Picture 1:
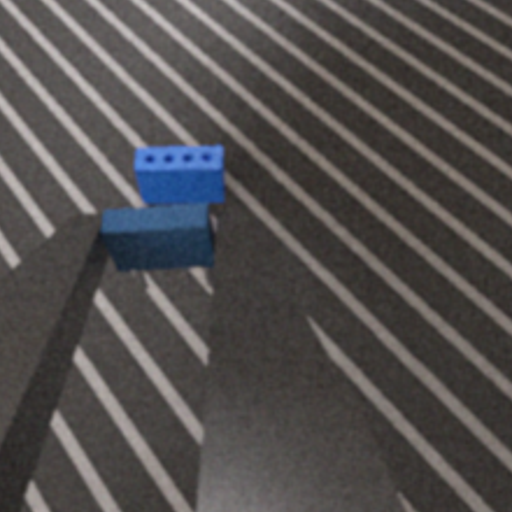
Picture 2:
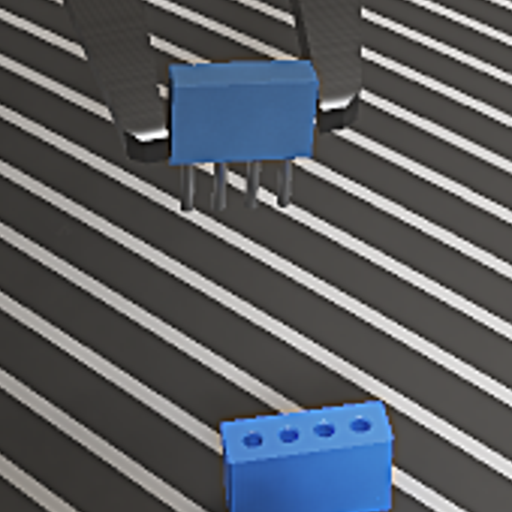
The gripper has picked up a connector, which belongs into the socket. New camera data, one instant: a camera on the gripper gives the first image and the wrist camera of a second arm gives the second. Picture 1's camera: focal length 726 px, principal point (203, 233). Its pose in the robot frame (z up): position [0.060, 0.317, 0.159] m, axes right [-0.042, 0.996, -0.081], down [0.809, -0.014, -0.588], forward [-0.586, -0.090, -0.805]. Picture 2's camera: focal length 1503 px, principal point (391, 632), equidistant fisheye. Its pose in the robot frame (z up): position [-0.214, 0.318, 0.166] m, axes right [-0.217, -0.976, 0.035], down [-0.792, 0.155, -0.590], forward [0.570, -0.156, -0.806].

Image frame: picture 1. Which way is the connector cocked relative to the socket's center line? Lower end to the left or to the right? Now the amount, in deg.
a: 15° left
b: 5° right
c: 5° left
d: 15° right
b
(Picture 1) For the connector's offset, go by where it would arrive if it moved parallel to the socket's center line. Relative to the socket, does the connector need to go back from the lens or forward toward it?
Back from the lens, 44.1 mm.
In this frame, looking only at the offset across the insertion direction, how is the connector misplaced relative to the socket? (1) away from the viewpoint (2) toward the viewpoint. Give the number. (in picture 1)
2
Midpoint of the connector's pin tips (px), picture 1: (177, 285)
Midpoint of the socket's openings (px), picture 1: (178, 157)
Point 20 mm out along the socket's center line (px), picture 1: (169, 103)
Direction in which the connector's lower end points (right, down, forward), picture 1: [0.16, 0.59, 0.79]
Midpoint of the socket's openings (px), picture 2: (306, 431)
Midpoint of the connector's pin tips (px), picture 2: (234, 206)
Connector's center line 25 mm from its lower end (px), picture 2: (243, 72)
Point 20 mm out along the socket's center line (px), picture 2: (305, 325)
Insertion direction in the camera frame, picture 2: [-0.04, 0.59, 0.81]
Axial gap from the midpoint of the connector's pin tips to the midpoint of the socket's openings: 6.7 mm
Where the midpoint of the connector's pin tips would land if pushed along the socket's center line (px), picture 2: (236, 239)
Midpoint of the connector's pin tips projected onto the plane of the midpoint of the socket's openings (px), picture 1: (180, 300)
